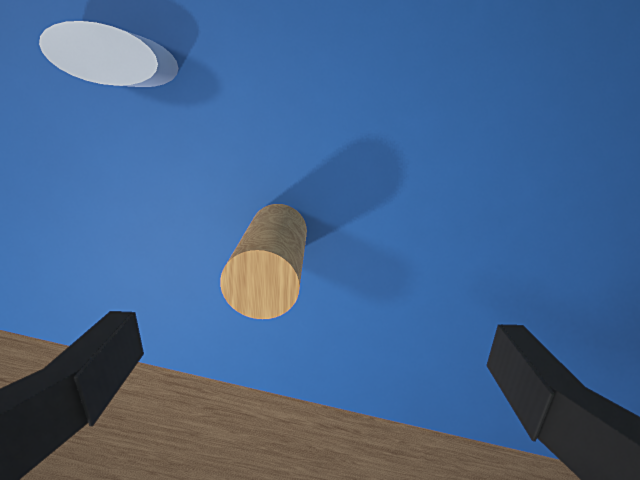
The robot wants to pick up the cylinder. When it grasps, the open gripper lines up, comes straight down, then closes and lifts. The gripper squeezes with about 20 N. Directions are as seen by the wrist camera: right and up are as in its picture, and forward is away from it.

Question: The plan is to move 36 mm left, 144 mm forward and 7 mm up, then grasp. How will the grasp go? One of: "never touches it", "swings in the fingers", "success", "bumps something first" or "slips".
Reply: success
